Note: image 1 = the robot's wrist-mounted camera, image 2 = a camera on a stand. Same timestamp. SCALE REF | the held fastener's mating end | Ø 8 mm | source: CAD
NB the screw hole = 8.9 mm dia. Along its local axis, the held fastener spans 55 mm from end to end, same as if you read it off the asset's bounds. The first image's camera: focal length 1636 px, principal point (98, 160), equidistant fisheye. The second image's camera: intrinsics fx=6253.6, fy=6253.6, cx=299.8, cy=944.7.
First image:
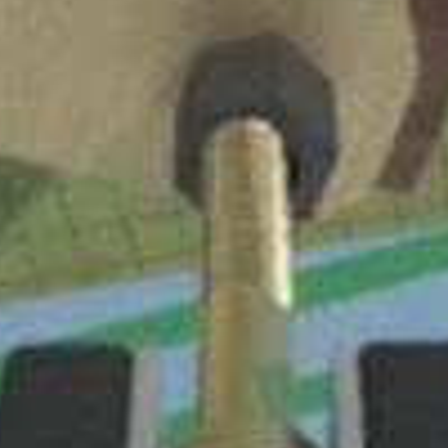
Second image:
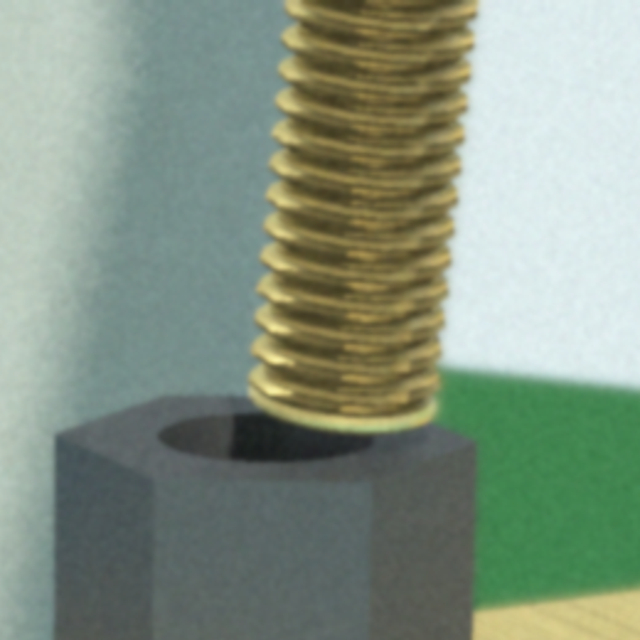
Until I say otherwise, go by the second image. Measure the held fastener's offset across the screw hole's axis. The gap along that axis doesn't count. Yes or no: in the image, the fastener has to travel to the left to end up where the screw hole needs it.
Yes

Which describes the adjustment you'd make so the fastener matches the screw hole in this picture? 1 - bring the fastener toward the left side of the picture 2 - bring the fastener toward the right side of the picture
1

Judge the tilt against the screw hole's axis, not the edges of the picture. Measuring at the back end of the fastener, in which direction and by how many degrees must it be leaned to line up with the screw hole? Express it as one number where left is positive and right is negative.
+4.6°

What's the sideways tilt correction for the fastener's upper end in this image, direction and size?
Left, 4.6°

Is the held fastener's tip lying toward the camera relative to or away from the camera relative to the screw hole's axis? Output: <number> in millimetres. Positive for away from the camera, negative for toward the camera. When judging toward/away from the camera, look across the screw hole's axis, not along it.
-1.4

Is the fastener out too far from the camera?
No

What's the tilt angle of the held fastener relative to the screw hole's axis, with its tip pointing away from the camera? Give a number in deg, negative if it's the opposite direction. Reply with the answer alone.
4.0

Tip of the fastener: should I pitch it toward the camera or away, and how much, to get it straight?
Toward, 4.0°
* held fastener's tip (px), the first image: (245, 153)
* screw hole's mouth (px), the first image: (255, 170)
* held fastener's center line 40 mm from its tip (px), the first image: (245, 405)
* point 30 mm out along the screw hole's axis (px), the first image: (260, 375)
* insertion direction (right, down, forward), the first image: [0.06, -0.58, 0.81]
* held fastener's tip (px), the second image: (342, 406)
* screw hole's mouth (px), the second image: (265, 437)
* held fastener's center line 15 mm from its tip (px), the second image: (378, 45)
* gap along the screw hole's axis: 1.7 mm
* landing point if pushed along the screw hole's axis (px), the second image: (341, 446)
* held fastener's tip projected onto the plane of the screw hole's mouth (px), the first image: (244, 144)
